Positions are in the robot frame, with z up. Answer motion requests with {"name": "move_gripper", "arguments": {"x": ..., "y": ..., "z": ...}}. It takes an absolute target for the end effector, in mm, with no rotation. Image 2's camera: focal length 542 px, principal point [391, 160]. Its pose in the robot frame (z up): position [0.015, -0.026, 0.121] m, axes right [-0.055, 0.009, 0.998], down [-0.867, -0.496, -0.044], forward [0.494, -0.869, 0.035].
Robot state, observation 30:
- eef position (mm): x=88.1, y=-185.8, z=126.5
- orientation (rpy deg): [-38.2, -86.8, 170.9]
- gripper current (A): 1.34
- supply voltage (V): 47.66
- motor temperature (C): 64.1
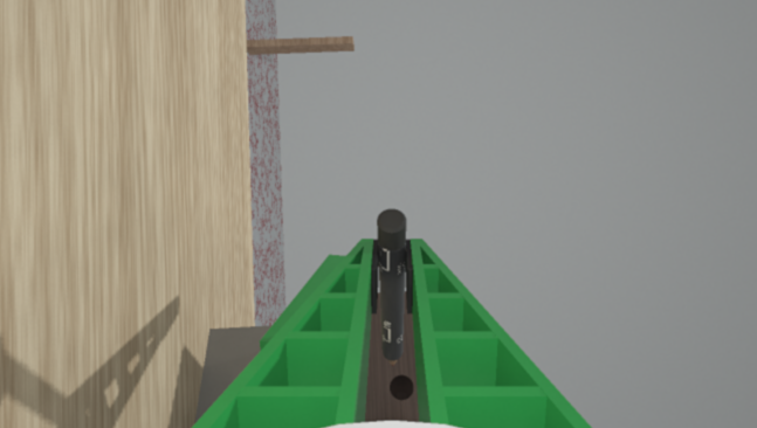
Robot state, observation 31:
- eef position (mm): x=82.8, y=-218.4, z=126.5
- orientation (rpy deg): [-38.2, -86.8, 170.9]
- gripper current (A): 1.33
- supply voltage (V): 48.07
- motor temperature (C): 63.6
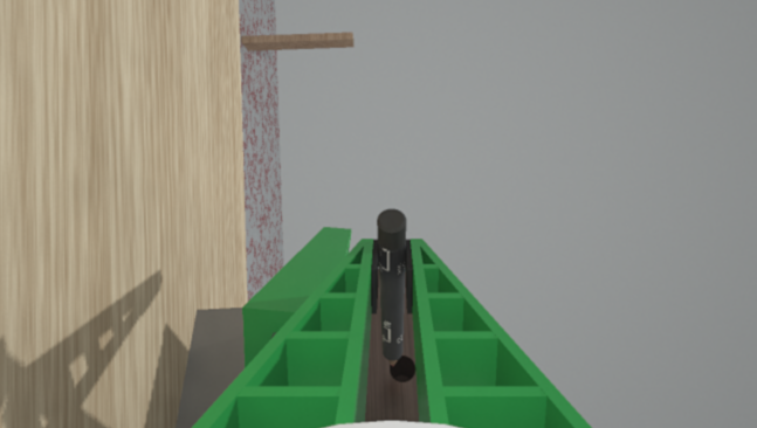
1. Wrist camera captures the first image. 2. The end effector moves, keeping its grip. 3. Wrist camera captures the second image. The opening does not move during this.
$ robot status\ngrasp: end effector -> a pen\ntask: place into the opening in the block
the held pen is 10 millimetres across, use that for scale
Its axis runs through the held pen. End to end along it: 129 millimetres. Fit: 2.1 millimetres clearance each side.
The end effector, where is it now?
x=82.8, y=-218.4, z=126.5
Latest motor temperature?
63.6 C
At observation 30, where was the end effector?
x=88.1, y=-185.8, z=126.5
